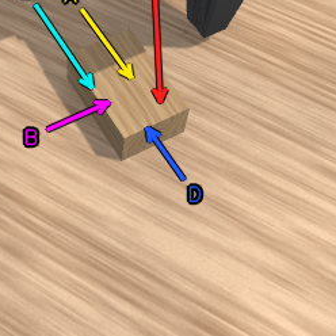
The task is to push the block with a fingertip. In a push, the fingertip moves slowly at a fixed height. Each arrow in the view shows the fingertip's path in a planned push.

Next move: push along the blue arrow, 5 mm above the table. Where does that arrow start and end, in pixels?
From (183, 178) to (147, 128)

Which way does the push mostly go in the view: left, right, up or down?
up

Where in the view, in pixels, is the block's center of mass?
(125, 92)

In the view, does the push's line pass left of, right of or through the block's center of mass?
Through it

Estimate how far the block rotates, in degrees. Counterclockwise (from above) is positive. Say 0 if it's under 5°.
0
